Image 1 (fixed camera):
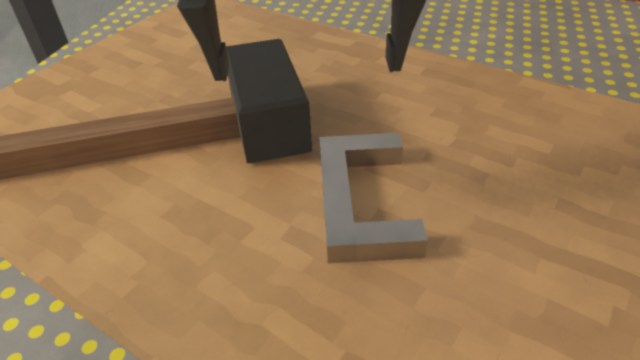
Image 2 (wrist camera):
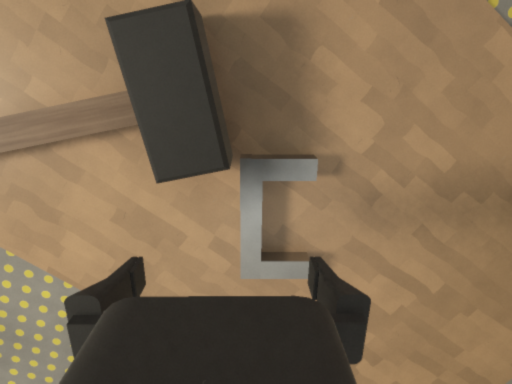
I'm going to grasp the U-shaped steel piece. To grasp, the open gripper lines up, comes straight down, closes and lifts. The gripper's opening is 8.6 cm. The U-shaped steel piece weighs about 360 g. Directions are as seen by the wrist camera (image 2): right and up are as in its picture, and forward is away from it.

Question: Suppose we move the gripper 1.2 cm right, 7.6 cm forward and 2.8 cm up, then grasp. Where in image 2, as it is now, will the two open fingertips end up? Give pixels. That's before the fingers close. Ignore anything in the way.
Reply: (195, 208) and (307, 208)

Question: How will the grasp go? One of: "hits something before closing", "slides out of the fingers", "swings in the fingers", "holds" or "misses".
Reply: holds
